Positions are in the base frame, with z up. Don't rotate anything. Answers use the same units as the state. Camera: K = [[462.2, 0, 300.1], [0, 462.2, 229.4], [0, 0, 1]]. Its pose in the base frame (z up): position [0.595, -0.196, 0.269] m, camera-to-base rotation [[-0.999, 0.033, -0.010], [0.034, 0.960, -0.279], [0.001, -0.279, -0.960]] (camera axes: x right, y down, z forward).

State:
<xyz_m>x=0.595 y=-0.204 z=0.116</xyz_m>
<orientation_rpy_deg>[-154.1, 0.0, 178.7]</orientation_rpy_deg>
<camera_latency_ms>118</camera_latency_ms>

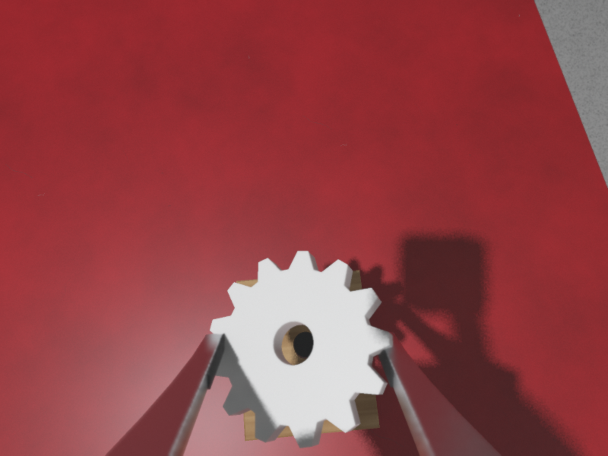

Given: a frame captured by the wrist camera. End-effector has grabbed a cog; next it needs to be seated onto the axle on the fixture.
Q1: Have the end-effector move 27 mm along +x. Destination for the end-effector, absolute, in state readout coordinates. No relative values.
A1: x=0.622 y=-0.204 z=0.116
